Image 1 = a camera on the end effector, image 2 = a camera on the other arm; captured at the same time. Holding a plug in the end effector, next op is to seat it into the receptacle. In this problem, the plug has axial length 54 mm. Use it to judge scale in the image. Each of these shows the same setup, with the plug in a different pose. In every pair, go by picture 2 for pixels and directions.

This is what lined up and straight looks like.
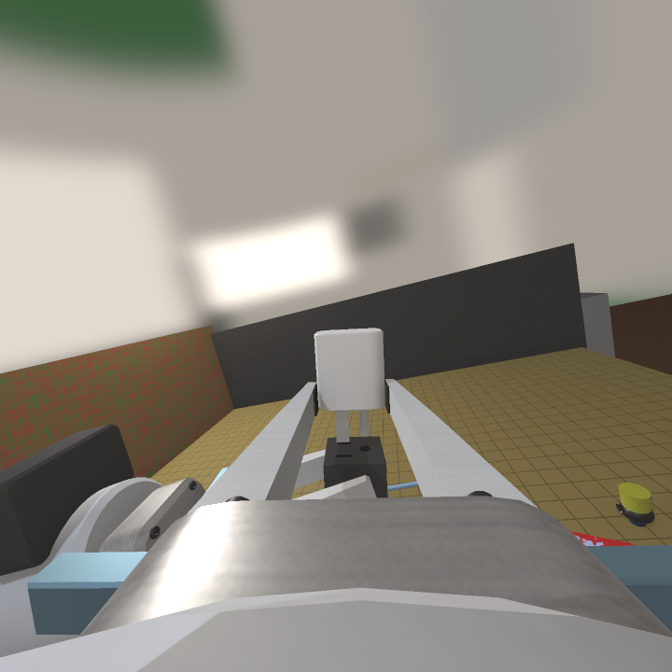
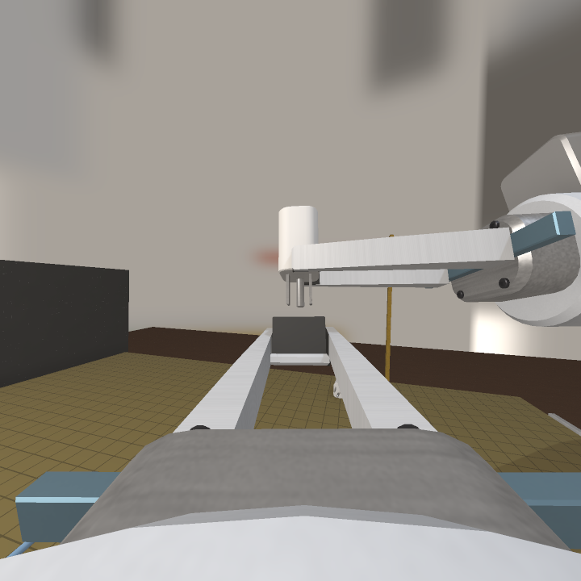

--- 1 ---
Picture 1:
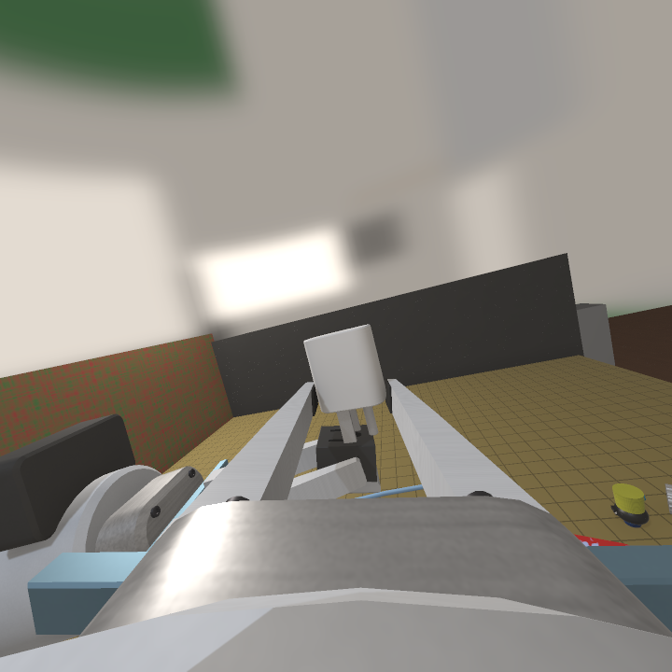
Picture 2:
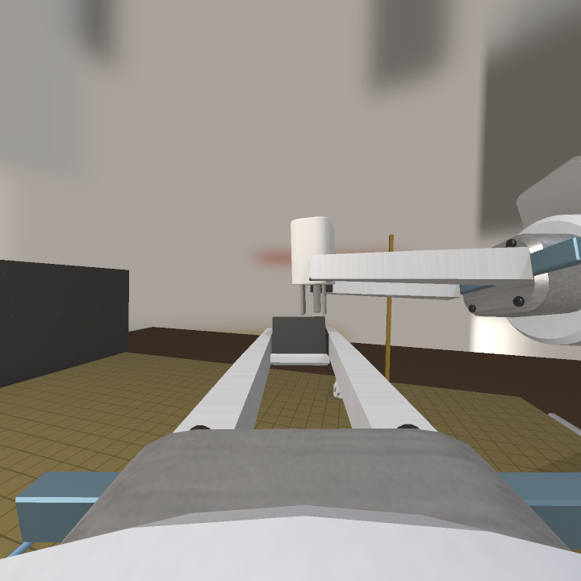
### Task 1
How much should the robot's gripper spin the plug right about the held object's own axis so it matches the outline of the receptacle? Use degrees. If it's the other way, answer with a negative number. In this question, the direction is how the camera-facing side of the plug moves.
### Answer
12
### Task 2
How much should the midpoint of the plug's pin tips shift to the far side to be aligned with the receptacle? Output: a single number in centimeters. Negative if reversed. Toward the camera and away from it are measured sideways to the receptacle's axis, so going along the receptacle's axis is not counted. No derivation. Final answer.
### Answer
-0.87
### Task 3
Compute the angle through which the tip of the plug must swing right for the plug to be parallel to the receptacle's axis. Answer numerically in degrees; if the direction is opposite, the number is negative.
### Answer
-1
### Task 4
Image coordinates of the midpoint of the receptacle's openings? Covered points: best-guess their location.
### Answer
[300, 318]

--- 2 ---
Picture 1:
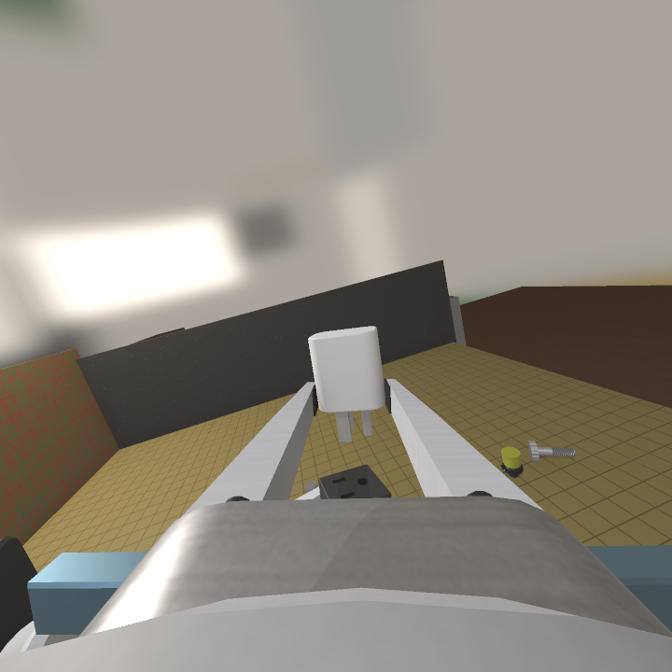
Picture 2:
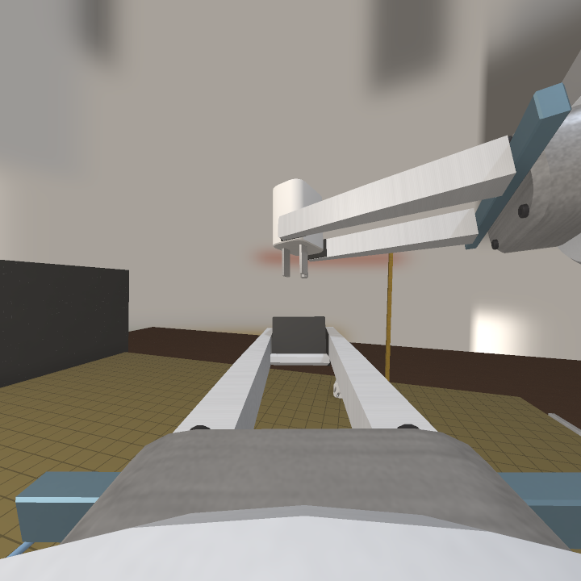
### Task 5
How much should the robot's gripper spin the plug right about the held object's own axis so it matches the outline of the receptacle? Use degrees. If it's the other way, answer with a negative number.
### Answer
30
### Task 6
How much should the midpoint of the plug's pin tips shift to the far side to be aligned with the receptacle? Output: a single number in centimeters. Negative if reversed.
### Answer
-0.51
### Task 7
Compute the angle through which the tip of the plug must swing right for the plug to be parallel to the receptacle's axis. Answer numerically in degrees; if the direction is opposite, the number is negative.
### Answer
0
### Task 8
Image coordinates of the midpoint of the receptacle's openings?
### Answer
[300, 318]
